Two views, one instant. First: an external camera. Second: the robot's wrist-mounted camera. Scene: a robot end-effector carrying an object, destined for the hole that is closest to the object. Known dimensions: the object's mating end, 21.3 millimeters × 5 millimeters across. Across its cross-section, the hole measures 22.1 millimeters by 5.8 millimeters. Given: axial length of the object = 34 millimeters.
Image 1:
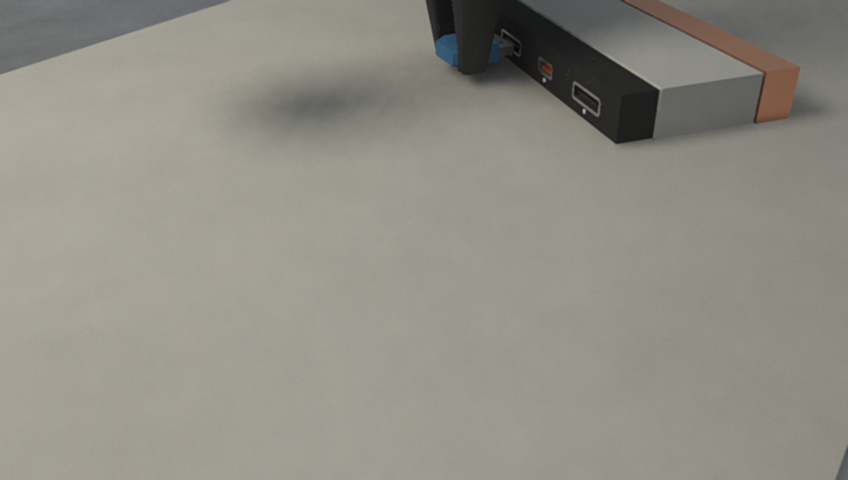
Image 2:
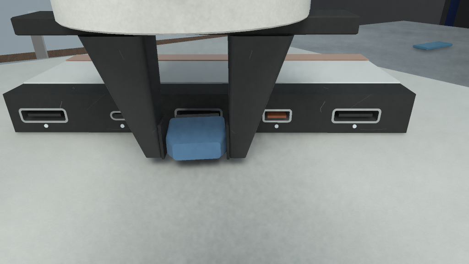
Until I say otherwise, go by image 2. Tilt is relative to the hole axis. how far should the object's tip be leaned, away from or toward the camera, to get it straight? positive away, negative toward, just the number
-2.3°
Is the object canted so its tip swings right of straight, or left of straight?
Left
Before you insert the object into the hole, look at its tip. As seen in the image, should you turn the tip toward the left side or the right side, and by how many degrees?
The right side, 5.7 degrees
